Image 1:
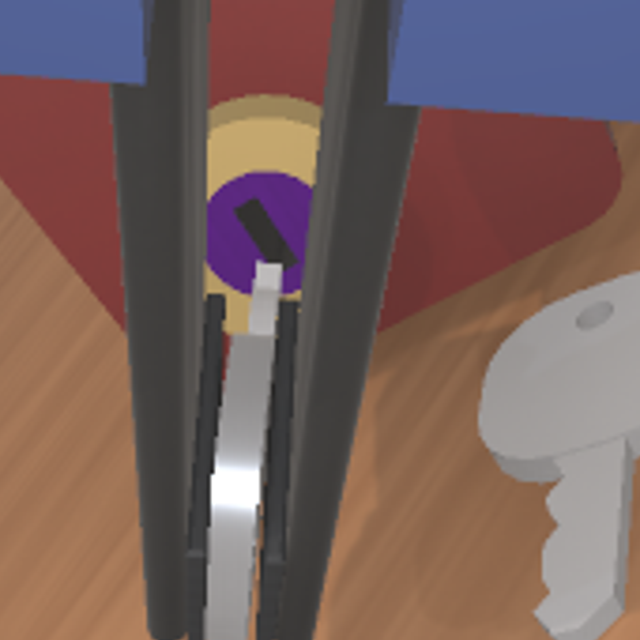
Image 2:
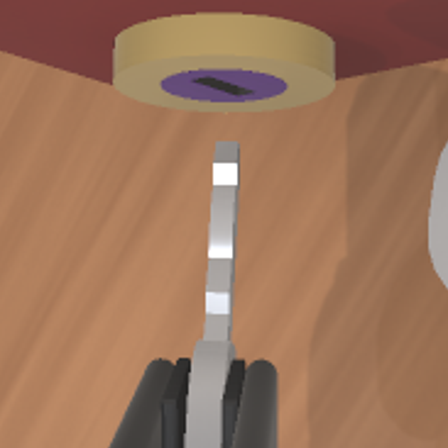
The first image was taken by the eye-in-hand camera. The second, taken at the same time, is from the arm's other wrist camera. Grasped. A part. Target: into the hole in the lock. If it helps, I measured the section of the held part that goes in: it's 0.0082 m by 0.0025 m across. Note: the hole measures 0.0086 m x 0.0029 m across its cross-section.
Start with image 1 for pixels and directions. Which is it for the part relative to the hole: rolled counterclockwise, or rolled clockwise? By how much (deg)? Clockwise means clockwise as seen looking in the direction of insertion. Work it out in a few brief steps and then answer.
Across its tip, its midline runs from (256, 277) to (281, 279)
Matched to the hole, that would run from (258, 283) to (279, 272)
So it's rolled about 36° clockwise
=> 36° clockwise
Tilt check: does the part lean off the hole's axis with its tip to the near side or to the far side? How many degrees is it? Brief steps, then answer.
If it were straight, the part would be seen about 32° from end-on
It's seen about 31° from end-on
Its rear end leans 32 - 31 = 1° to the near side, so its tip points to the far side
=> 1° to the far side
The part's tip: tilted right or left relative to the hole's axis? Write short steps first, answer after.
Tip at (269, 278)
30 mm back along its center line: (244, 463)
If it were straight, that would be at (258, 472)
The difference has a component of 14.6 px left
At about 11.44 px/mm, that's 14.6 / 11.44 = 1.3 mm
Its rear end leans asin(1.3 / 30) = 2° that way, so its tip points right
=> right
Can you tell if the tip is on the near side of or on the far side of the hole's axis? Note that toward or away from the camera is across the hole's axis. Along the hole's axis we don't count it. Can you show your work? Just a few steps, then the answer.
Image 1: tip at (269, 278), hole at (266, 236)
Image 2: tip at (228, 144), hole at (223, 86)
Let g be the gap along the axis, d the offset away from image 1's camera, and s the offset to the right in image 1
s ≈ 0.5 mm
In image 1 it looks 3.9 mm out along the axis: 0.51 g + 0.86 d = 3.9
In image 2 it looks 6.4 mm out along the axis: 0.97 g + 0.26 d - 0.02 s = 6.4
Solving: g = 6.4 mm, d = 0.7 mm
=> far side
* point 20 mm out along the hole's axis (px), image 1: (259, 352)
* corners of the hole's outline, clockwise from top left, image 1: (231, 210), (256, 195), (299, 262), (276, 275)
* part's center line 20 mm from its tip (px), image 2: (218, 323)
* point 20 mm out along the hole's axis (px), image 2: (221, 264)
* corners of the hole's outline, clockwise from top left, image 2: (188, 80), (208, 75), (258, 92), (238, 95)
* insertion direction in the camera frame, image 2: [-0.01, -0.95, 0.32]
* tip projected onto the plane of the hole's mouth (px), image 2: (228, 87)
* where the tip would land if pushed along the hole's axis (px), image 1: (270, 243)
